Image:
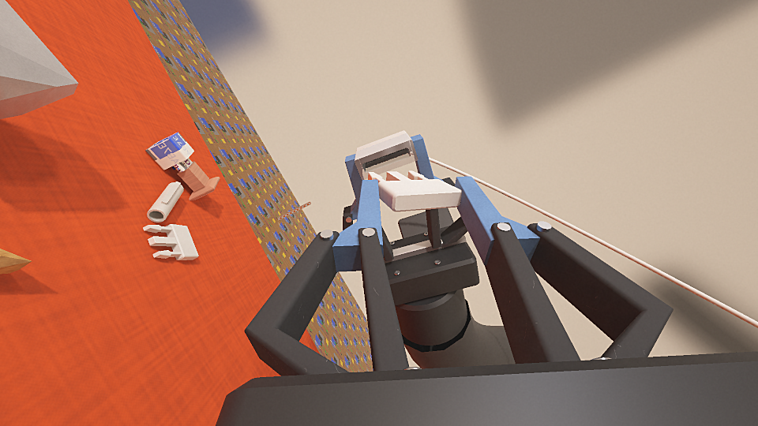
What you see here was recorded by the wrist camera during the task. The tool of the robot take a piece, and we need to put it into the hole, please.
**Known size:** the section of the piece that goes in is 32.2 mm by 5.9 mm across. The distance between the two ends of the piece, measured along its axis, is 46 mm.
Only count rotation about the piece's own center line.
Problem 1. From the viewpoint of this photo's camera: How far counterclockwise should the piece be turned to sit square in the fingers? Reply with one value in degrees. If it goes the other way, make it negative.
5
